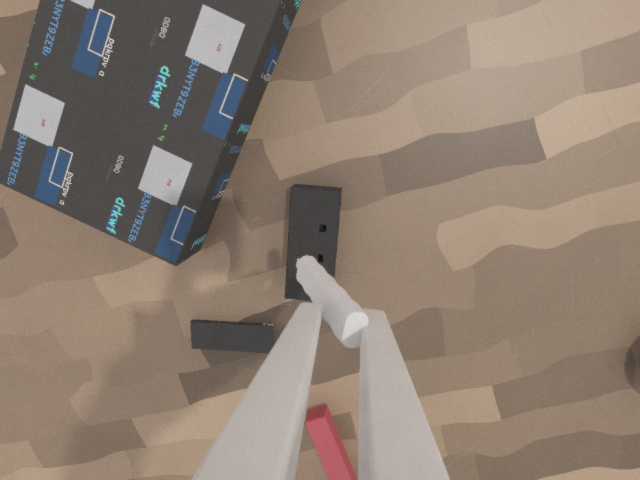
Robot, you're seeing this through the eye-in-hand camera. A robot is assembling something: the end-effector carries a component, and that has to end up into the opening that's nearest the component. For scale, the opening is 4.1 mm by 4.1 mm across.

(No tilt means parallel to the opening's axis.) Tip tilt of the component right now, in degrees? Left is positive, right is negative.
+21°
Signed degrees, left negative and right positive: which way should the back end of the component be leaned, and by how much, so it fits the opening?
-21°
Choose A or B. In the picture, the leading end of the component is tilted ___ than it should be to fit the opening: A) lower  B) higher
B
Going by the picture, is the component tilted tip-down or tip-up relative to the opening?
tip-up
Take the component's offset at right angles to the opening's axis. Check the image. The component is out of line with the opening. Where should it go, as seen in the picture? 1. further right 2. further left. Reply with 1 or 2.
1
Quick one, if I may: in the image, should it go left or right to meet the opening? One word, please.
right
